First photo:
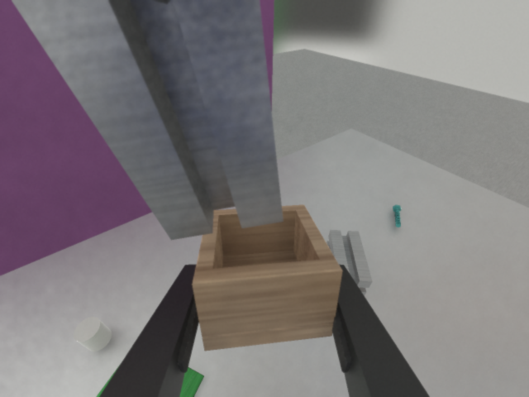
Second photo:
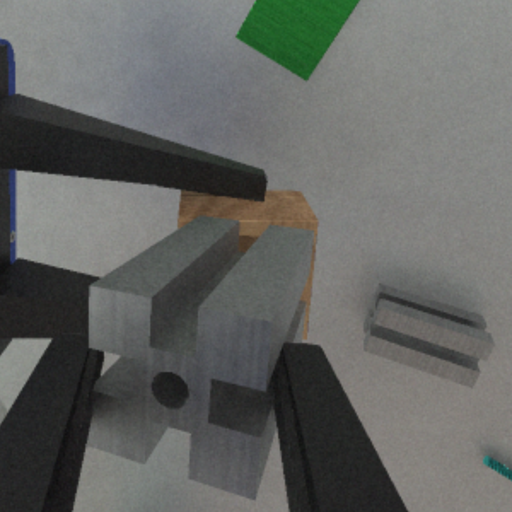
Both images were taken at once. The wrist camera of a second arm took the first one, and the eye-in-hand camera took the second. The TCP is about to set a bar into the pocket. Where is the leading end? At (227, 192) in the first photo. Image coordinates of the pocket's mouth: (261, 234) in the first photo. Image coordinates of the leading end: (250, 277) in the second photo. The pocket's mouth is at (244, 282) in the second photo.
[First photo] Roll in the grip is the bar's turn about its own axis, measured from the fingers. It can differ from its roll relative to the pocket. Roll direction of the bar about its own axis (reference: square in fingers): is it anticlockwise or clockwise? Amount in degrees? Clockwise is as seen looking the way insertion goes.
clockwise, 1°
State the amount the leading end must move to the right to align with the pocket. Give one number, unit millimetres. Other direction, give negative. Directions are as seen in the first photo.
10.5
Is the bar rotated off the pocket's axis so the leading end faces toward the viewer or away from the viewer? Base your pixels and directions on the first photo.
away
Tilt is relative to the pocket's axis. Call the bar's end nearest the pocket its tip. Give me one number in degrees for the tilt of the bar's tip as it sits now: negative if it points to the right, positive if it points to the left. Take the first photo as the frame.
-8°
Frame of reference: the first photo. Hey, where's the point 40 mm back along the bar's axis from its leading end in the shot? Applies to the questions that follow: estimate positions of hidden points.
(179, 42)
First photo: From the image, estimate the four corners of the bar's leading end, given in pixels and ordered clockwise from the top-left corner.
(185, 170), (269, 156), (283, 221), (171, 240)
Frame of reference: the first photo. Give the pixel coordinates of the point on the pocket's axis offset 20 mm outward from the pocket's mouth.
(260, 179)
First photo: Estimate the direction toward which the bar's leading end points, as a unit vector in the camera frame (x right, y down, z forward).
[0.12, 0.71, 0.70]
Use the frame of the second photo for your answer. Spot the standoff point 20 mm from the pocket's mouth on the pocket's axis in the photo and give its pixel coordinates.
(251, 319)
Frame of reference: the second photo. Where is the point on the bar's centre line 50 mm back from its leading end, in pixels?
(187, 365)
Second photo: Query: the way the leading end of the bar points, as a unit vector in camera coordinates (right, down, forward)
[0.36, -0.18, 0.91]
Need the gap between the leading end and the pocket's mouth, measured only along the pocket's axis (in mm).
16.3 mm
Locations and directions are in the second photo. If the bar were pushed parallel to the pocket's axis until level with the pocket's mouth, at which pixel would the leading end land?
(245, 251)
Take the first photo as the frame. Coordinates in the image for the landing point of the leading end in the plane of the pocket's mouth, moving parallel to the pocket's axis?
(230, 237)
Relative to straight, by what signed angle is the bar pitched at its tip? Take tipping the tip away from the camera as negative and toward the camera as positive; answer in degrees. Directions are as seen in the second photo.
-13°
